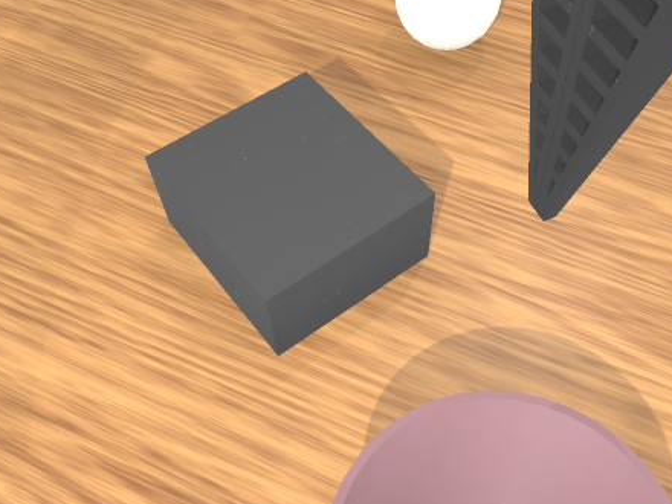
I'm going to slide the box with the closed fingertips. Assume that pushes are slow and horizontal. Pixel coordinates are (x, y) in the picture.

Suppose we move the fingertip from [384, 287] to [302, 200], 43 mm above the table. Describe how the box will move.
It slides along with almost no turn.
